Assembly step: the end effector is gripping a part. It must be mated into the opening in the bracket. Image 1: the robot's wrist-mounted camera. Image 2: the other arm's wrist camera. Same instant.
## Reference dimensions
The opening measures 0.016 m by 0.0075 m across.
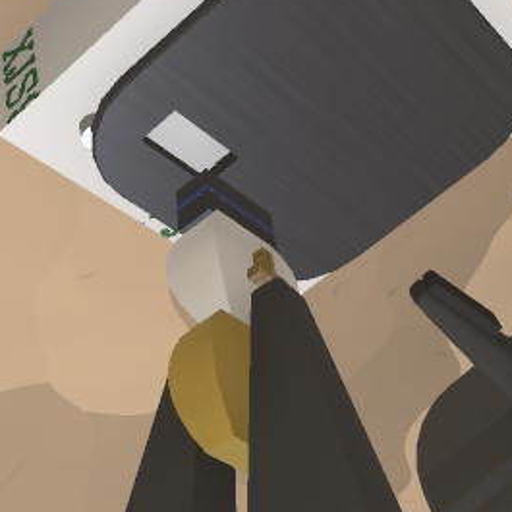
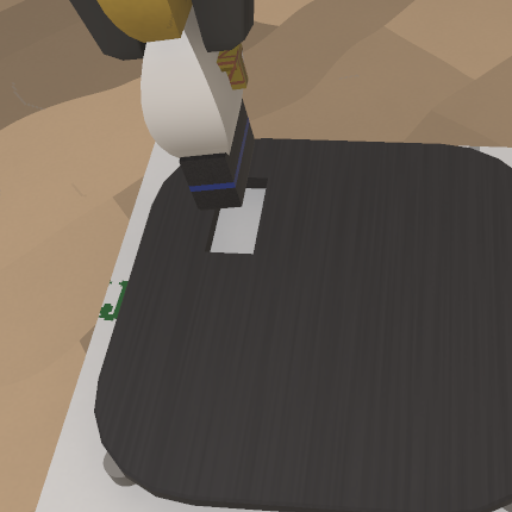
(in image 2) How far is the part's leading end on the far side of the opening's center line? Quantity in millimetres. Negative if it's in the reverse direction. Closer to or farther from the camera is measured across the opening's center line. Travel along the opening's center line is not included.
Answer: -3.0

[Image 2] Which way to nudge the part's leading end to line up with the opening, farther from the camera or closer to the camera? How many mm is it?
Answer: 3.0 mm farther

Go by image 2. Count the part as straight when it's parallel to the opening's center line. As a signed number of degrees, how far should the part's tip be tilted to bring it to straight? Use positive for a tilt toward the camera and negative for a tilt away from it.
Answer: -8°

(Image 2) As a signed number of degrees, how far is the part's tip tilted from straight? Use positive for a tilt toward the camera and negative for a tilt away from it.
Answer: +8°

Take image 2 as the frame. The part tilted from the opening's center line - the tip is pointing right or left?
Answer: right

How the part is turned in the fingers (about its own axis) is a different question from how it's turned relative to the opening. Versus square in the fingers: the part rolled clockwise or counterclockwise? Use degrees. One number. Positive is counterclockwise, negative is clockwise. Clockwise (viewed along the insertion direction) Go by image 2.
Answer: 3

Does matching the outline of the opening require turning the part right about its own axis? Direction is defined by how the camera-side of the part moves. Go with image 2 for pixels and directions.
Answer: no

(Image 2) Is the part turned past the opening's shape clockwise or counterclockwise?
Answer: counterclockwise

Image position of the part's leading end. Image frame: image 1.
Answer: (223, 201)

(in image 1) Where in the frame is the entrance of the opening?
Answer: (191, 149)

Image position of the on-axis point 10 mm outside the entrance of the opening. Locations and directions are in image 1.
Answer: (205, 191)

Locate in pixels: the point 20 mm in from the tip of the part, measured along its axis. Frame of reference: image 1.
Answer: (236, 307)

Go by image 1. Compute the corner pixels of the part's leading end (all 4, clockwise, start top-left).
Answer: (178, 189), (205, 168), (268, 212), (240, 231)

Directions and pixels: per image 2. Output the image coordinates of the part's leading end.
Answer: (228, 176)

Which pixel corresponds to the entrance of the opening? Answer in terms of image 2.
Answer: (237, 213)

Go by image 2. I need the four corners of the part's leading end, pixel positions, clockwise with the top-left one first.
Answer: (216, 148), (254, 144), (242, 206), (201, 210)

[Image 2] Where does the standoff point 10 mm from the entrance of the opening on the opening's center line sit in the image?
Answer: (226, 167)

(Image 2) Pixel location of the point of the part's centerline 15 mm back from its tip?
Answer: (196, 84)

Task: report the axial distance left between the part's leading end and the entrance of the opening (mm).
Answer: 11.2

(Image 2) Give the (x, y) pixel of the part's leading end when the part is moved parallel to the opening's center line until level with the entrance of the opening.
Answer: (240, 227)

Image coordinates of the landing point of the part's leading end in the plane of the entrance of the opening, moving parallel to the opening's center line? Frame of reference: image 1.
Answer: (207, 153)

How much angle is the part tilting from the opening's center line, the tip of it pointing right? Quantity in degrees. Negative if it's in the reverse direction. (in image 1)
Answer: 9

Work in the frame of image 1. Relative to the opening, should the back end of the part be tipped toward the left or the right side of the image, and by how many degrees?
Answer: Toward the right side, 9 degrees
